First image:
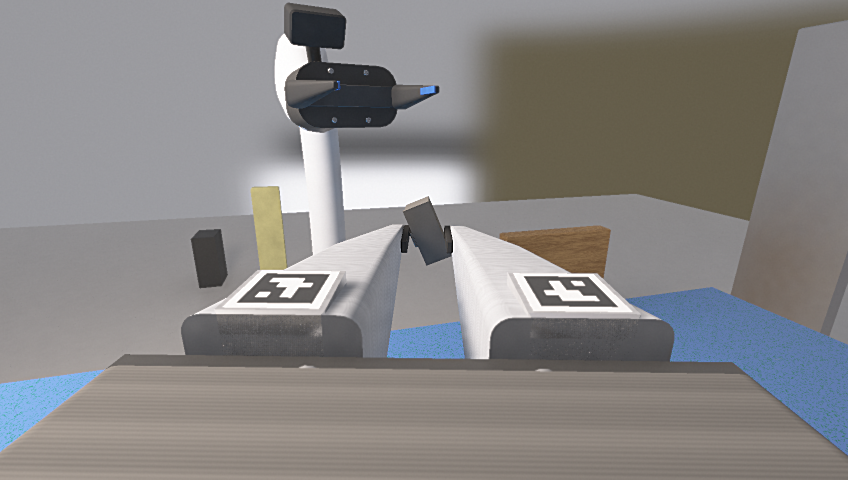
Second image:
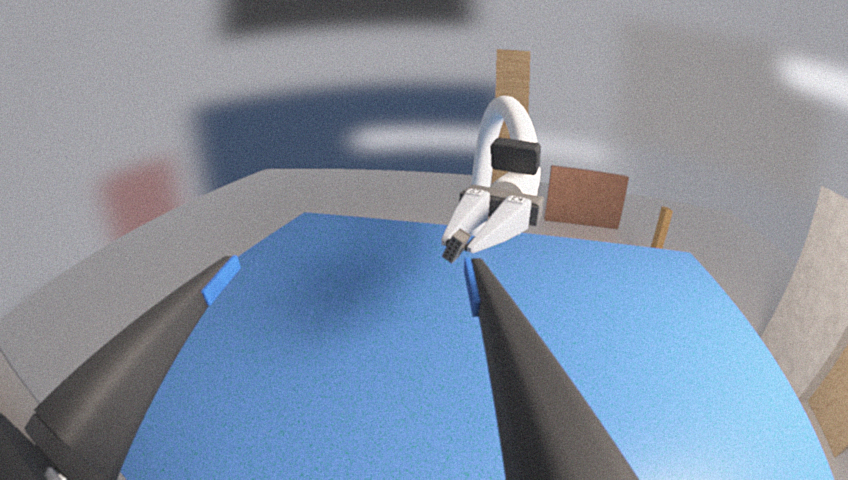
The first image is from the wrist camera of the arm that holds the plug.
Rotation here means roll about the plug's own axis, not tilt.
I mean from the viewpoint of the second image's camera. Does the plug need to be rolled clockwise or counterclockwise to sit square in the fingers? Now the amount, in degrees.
Counterclockwise, 23°

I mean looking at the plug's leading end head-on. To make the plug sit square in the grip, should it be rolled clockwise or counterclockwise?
Counterclockwise
